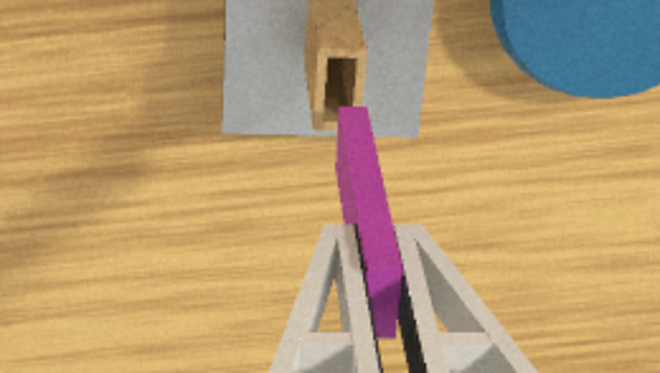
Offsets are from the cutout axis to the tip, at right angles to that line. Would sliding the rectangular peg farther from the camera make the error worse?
Yes
